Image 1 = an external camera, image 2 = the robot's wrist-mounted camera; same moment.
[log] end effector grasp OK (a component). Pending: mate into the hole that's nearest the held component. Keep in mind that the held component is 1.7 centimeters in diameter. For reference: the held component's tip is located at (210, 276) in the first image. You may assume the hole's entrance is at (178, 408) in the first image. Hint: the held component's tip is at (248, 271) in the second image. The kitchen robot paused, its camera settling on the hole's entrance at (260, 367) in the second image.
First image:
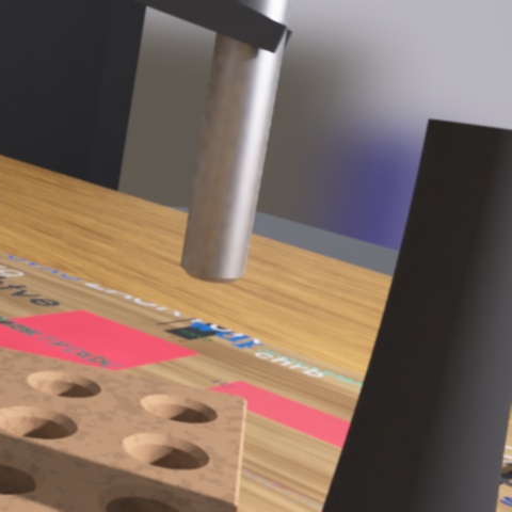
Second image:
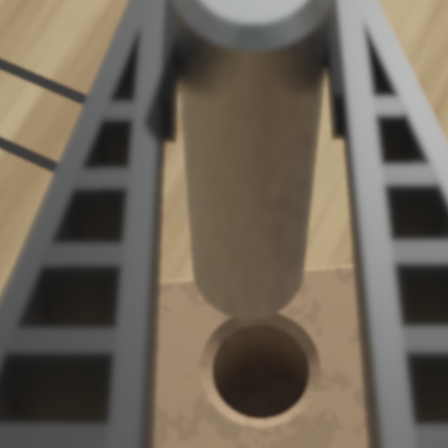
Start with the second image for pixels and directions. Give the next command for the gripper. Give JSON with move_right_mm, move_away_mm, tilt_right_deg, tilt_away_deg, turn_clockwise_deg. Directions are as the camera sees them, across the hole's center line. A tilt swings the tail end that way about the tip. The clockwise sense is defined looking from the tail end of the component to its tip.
{"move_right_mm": -0.1, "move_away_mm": -2.3, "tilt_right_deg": -3, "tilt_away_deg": 1, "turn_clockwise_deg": 0}
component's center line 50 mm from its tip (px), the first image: (242, 87)
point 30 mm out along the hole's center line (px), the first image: (197, 303)
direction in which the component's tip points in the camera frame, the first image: [-0.12, 0.96, 0.24]
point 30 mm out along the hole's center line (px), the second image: (251, 304)
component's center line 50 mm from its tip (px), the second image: (250, 113)
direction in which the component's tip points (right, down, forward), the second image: [0.07, 0.52, 0.85]
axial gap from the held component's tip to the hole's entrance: 37.8 mm
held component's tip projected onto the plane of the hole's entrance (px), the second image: (258, 355)
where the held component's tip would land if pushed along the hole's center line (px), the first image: (187, 410)
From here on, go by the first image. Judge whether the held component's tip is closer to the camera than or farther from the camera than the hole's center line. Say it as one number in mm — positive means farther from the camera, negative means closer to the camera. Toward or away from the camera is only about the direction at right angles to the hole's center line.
-0.1
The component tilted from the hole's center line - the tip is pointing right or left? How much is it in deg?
right, 1°
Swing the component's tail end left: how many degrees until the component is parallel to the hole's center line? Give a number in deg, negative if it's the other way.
-1
